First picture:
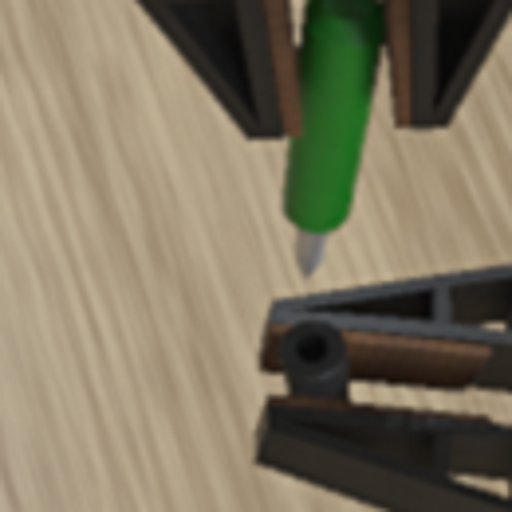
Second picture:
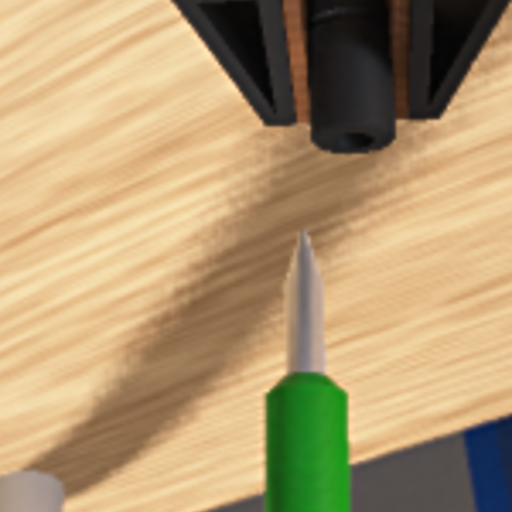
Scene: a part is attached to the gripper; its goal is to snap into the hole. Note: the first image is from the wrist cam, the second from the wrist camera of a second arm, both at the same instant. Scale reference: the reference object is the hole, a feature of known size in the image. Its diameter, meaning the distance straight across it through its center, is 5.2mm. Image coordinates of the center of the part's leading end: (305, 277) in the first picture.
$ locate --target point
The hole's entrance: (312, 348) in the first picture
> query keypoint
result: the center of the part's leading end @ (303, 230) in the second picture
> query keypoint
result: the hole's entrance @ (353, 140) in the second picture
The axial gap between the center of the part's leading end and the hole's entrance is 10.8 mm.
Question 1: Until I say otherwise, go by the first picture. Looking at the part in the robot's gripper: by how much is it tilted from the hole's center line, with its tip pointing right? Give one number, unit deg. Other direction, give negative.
-8
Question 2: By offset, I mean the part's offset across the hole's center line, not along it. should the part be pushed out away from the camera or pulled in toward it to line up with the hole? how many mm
pulled in toward the camera, 6 mm
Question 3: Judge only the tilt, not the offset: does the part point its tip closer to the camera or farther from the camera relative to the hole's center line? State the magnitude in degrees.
1° farther
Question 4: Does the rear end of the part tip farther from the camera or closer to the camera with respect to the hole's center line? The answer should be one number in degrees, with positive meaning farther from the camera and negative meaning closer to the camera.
-1
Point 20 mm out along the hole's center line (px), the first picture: (302, 285)
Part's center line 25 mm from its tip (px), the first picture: (319, 185)
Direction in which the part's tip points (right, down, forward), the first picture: [-0.02, 0.30, 0.95]
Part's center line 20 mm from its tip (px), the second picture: (305, 393)
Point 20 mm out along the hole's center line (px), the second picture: (360, 303)
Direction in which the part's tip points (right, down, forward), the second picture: [0.00, -0.97, 0.24]
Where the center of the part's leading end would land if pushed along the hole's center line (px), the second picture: (300, 144)
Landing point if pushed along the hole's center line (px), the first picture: (310, 311)
